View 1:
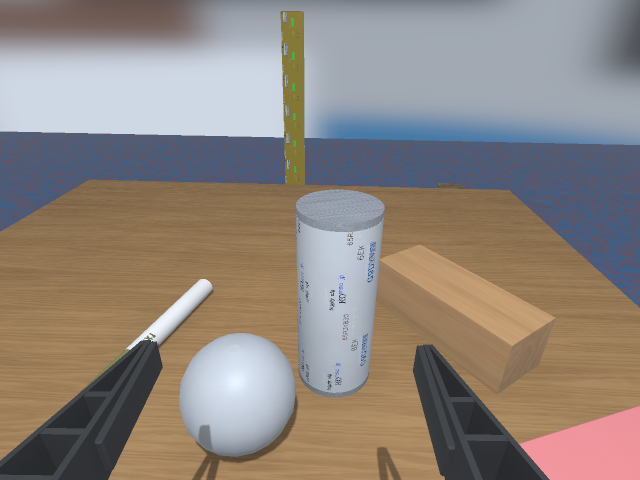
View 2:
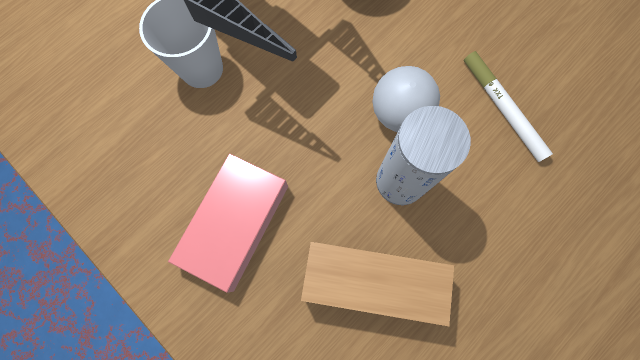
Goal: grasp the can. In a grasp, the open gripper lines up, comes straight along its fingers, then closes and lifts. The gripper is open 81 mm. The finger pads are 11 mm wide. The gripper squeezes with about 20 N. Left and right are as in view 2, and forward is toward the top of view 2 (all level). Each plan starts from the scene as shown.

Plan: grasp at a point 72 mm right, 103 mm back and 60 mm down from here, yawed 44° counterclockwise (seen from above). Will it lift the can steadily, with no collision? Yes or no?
Yes

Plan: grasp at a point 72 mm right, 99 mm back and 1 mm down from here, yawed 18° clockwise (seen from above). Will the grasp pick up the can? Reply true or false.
true

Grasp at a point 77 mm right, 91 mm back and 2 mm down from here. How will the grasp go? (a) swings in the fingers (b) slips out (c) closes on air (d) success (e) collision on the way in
d

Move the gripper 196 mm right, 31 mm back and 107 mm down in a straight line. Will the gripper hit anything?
Yes
